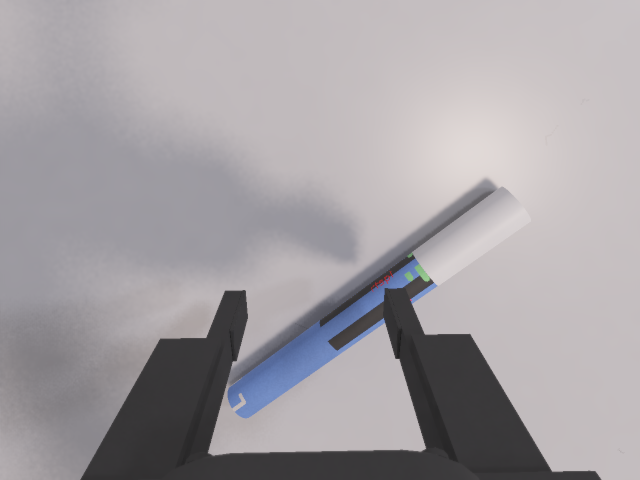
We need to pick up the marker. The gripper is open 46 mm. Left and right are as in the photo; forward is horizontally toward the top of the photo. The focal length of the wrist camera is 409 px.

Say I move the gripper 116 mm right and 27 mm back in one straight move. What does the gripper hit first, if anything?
Nothing

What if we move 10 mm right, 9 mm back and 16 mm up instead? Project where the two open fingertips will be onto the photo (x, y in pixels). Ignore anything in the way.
[272, 355] and [420, 352]

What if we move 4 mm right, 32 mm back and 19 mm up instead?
[257, 420] and [400, 418]
